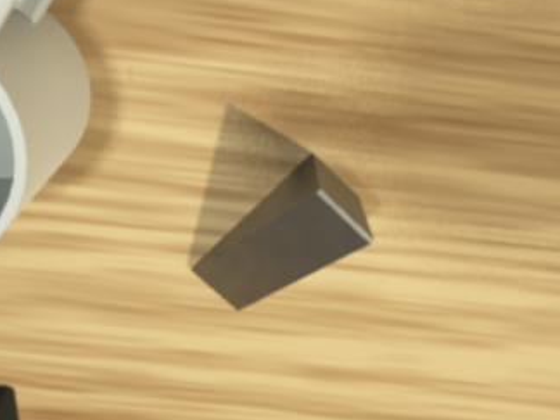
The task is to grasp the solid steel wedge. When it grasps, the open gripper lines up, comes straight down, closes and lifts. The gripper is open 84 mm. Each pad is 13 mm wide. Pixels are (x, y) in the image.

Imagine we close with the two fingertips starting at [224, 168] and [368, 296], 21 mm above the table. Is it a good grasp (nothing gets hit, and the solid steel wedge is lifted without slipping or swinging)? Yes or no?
Yes
